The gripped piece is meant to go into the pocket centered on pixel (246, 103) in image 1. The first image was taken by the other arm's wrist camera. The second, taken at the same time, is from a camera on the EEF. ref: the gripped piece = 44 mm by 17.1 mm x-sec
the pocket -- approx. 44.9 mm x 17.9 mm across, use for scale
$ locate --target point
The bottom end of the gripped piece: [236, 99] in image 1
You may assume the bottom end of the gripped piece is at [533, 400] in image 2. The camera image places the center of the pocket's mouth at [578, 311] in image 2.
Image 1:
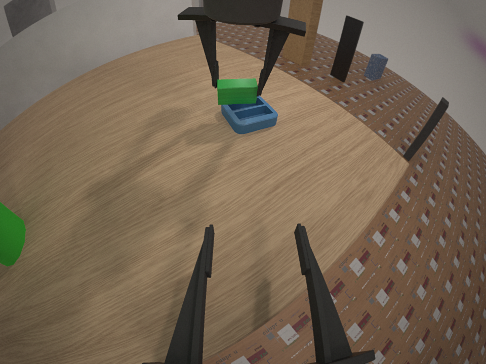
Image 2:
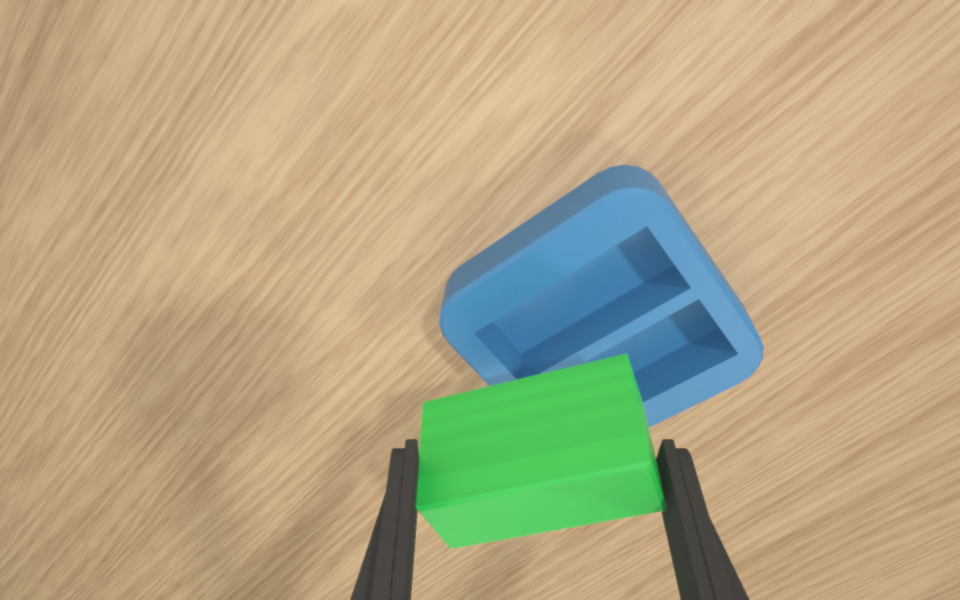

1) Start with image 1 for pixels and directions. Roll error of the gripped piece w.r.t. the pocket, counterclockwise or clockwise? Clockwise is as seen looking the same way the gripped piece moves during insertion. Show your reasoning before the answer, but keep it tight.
Across its leading end, its midline runs from [218, 100] to [253, 98]
Matched to the pocket, that would run from [219, 104] to [252, 95]
So it's rolled about 18° clockwise
Final answer: Clockwise
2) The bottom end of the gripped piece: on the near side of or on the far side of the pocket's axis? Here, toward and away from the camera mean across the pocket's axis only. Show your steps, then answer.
Image 1: leading end at [236, 99], pocket at [246, 103]
Image 2: leading end at [533, 400], pocket at [578, 311]
Let g be the gap along the axis, d the offset away from image 1's camera, and s the offset to the right in image 1
s ≈ -12.1 mm
In image 1 it looks 4.5 mm out along the axis: 0.84 g + 0.54 d + 0.01 s = 4.5
In image 2 it looks 17.9 mm out along the axis: 0.54 g - 0.84 d - 0.02 s = 17.9
Solving: g = 13.5 mm, d = -12.4 mm
Final answer: Near side
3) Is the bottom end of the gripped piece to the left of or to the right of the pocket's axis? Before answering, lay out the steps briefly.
Leading end at [236, 99], pocket at [246, 103]
Gap along the axis ≈ 13.5 mm
Pushed straight in, it lands at [236, 108]
Its miss has a component of 9.6 px left
Scale that way ≈ 0.8 px/mm
Offset = 9.6 / 0.8 = 12.0 mm
Final answer: Left
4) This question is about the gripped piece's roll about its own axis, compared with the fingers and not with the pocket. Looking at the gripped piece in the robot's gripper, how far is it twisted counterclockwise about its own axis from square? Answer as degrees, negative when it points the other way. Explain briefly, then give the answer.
Across its leading end, its midline runs from [218, 100] to [253, 98]
Square in the fingers, that would run from [219, 96] to [253, 103]
So it's rolled about 20° counterclockwise
Final answer: 20
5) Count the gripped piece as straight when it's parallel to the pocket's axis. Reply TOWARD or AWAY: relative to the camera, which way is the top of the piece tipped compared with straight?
TOWARD
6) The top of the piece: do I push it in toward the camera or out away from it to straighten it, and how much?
Out away from the camera, 12 degrees
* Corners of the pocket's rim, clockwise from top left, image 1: [227, 104], [257, 97], [264, 104], [232, 111]
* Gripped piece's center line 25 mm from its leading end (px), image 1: [237, 83]
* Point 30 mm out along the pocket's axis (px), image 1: [247, 83]
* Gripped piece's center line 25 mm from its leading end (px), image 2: [541, 506]
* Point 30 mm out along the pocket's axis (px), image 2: [588, 400]
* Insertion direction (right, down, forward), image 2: [0.07, -0.52, 0.85]
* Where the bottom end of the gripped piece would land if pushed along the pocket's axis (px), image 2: [533, 362]
